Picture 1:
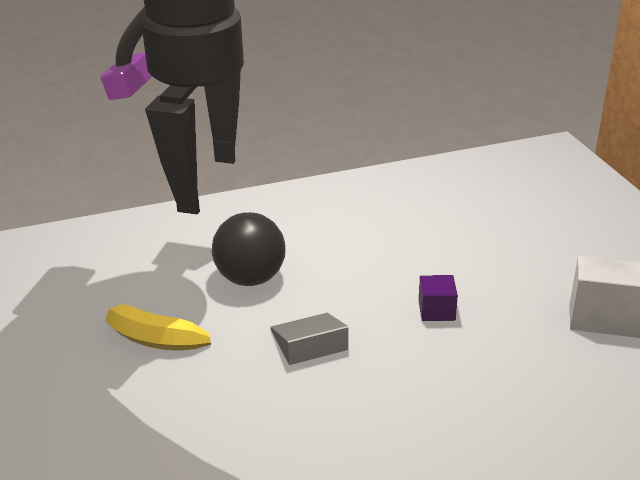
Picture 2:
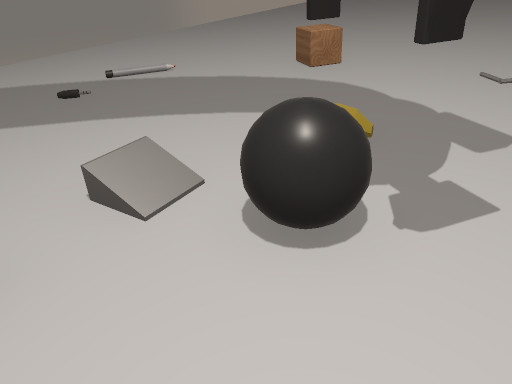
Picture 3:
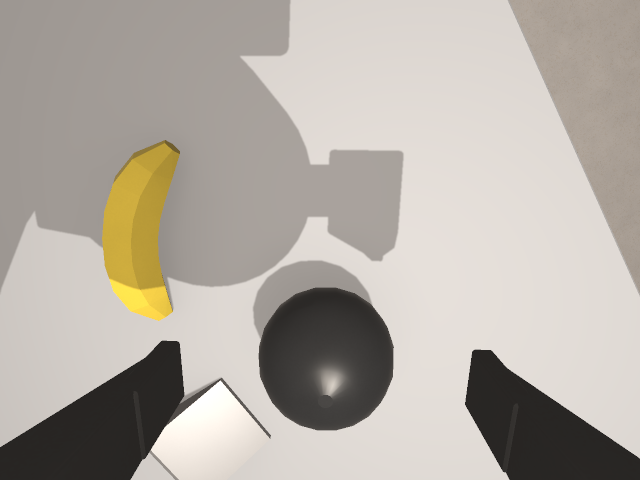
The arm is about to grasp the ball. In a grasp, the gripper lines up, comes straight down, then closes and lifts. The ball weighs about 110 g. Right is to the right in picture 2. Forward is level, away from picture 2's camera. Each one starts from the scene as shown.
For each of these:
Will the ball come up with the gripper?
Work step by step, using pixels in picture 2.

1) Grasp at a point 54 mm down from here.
Open fingertips: [323, 108] and [414, 160]
Their height above the table: 47 mm
Way in: clear.
The fingers overlap it by 10 mm from their tips.
They meet a corner or a slope.
That's too steep for friction to hold.
Answer: No.

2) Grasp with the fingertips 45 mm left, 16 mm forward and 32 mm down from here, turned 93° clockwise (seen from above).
Open fingertips: [203, 99] and [348, 78]
Their height above the table: 69 mm
Way in: clear.
Between the pads: nothing. They close 8 mm short of it.
Answer: No.
